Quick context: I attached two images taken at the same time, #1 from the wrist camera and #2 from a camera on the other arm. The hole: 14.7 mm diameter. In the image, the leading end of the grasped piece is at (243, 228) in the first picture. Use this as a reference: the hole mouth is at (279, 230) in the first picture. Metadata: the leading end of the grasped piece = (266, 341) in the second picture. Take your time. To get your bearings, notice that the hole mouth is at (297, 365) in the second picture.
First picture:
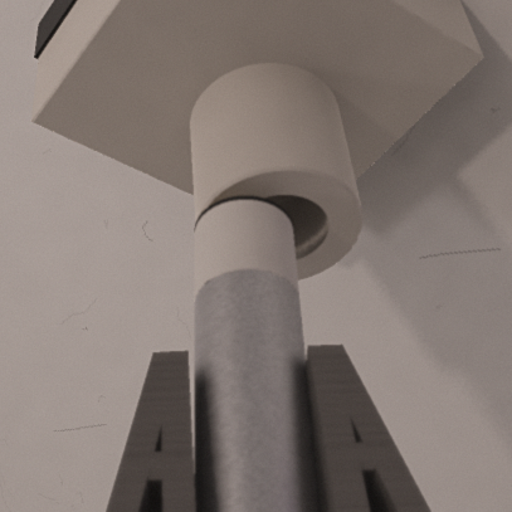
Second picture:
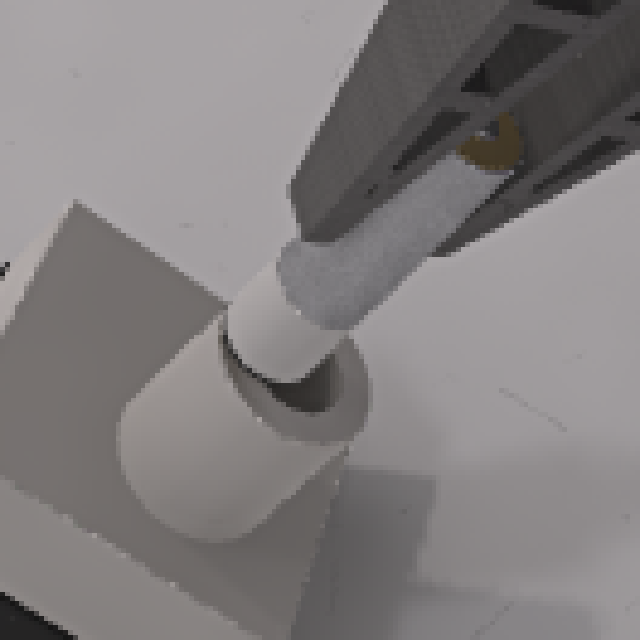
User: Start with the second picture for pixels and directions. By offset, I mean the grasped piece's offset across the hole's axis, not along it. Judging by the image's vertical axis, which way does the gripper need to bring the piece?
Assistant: Down

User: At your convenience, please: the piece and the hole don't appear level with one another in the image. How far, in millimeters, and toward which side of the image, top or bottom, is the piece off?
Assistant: Toward the top, 5.3 mm

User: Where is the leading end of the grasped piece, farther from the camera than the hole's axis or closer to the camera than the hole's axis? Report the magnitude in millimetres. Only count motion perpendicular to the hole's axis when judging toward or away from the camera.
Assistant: closer, 3.1 mm

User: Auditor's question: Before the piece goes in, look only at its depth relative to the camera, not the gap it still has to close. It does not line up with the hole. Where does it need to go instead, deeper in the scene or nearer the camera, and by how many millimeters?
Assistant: Deeper in the scene, 3.1 mm

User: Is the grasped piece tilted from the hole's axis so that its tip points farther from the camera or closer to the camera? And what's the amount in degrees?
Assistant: farther, 2°

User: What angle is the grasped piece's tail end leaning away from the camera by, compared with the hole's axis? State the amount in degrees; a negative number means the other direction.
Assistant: -2
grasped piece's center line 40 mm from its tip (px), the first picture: (255, 475)
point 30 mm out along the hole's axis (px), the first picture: (304, 399)
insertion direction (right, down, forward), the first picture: [-0.05, -0.70, 0.71]
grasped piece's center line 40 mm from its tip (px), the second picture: (434, 171)
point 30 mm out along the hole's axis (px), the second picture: (428, 243)
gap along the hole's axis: 1.7 mm
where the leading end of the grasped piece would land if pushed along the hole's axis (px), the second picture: (259, 347)
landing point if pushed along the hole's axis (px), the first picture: (242, 220)

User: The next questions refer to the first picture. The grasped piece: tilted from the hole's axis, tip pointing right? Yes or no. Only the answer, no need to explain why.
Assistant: yes

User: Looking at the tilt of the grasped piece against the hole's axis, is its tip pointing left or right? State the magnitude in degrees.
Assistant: right, 2°
